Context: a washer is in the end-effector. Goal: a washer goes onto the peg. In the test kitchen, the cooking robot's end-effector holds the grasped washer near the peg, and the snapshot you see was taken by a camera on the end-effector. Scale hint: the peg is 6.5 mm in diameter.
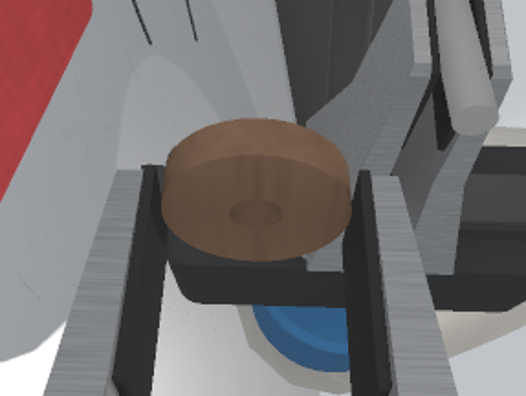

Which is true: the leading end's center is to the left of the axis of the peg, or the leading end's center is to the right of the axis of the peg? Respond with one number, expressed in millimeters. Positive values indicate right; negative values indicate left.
-31

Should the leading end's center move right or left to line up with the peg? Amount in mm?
right, 31 mm

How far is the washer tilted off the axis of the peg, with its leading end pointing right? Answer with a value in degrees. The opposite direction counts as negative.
0

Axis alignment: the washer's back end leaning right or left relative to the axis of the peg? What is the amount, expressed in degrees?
0°

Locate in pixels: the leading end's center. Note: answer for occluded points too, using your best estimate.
(256, 177)

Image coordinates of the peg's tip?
(475, 120)

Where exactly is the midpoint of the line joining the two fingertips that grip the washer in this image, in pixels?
(256, 206)

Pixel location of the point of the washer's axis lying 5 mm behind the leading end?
(256, 207)

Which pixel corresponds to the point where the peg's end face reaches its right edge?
(499, 118)

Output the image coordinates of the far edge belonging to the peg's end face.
(473, 135)

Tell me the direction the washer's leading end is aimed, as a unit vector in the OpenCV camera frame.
[0.03, -0.81, 0.59]

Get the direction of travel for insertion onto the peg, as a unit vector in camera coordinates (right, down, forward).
[0.03, -0.81, 0.59]

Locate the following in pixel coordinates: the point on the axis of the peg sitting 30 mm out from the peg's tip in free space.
(520, 315)

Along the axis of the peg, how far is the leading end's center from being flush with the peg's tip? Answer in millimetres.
10 mm

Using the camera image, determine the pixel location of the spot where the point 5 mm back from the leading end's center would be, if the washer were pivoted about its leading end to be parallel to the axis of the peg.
(256, 207)

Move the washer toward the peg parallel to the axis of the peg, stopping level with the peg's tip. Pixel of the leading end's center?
(258, 123)
